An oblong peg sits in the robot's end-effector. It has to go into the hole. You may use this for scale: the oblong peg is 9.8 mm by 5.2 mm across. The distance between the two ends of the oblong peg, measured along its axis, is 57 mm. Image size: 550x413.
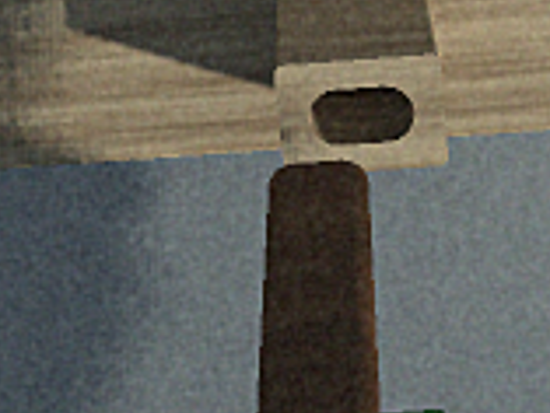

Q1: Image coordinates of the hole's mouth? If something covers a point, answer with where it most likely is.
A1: (361, 116)
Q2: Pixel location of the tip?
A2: (318, 182)
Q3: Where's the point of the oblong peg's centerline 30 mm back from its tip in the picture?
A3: (318, 370)
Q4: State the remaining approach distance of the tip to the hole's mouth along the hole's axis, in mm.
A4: 7.3 mm
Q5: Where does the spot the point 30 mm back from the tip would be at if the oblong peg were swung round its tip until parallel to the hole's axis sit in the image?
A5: (322, 354)
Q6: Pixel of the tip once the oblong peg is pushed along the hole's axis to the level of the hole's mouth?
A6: (317, 149)
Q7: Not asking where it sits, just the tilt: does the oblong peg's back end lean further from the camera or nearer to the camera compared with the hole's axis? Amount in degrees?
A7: further, 2.9 deg
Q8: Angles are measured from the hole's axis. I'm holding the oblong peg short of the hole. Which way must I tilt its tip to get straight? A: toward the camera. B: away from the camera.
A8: B
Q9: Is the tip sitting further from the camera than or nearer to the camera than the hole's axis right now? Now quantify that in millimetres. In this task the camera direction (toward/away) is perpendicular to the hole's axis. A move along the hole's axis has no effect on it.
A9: further, 3.4 mm
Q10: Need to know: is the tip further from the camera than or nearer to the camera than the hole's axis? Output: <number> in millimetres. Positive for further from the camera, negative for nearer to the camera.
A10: 3.4
